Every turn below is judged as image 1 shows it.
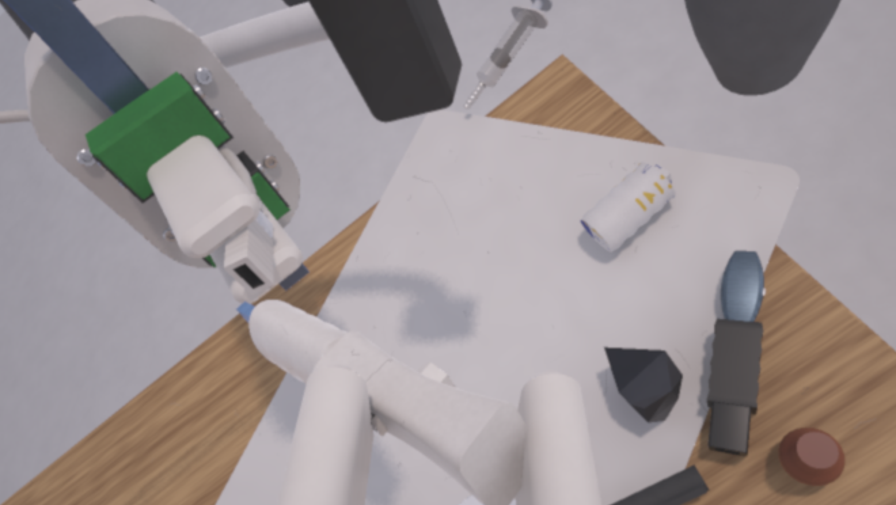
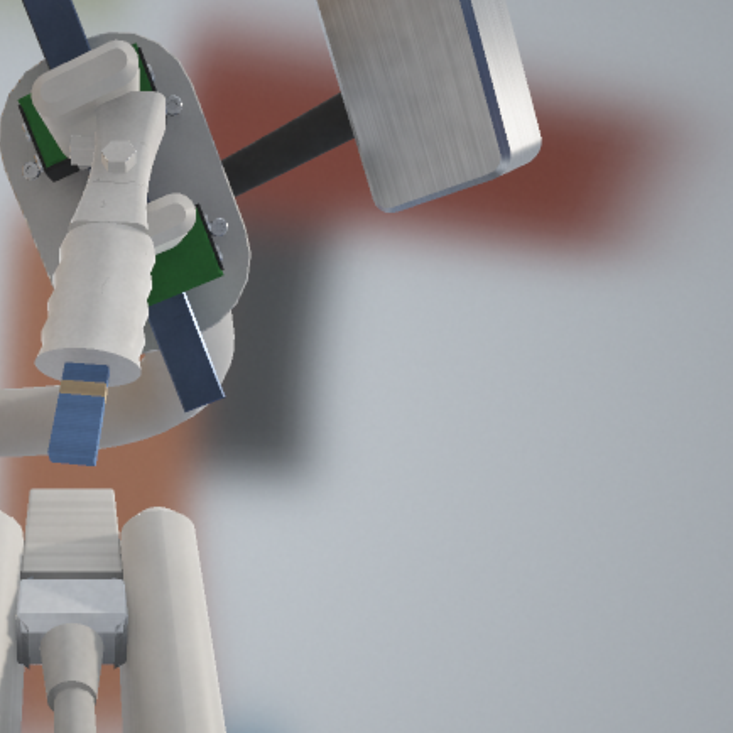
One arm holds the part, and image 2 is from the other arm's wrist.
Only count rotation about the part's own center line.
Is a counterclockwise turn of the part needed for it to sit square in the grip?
no

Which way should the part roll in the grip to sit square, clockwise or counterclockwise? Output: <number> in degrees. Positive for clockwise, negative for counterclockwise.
35.8
